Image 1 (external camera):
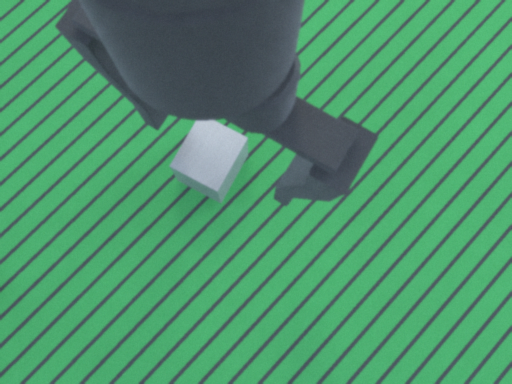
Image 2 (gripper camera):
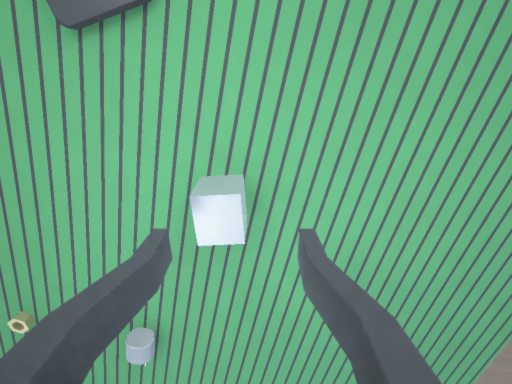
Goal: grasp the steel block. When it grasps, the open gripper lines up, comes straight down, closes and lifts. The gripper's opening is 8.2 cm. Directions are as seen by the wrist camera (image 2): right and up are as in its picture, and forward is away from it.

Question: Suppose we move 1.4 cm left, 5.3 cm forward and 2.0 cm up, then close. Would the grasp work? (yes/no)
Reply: yes

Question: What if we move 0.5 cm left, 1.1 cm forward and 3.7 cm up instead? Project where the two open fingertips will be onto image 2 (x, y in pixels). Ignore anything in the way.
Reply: [168, 186] and [288, 186]

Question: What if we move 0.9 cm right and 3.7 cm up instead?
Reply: [184, 187] and [312, 187]

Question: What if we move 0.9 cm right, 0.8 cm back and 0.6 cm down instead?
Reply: [180, 257] and [314, 257]

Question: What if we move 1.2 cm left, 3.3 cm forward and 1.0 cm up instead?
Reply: [168, 223] and [275, 222]

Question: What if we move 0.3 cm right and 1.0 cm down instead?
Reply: [174, 260] and [302, 260]

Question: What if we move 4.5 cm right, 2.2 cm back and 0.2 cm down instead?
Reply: [237, 255] and [383, 255]

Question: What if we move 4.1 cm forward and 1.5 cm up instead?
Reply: [186, 215] and [290, 215]

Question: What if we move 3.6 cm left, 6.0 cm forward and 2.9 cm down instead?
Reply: [150, 264] and [245, 264]
